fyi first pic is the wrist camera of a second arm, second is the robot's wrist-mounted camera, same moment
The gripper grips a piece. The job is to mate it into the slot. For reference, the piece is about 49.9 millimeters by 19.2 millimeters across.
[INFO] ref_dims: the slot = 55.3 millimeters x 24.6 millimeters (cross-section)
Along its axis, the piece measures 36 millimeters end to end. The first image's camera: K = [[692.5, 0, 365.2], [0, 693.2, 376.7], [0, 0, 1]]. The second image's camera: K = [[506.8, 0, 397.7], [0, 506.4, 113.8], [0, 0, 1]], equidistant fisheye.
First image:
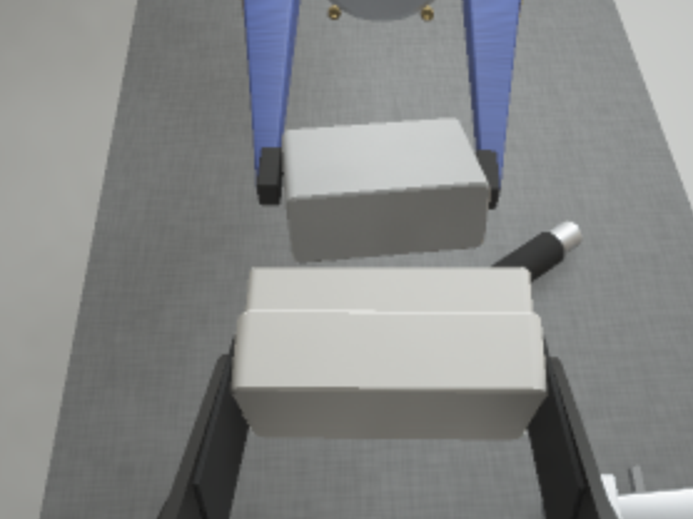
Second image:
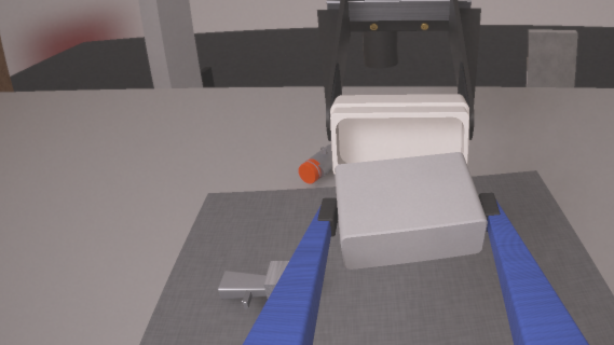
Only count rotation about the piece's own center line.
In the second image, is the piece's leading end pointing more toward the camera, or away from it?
Away
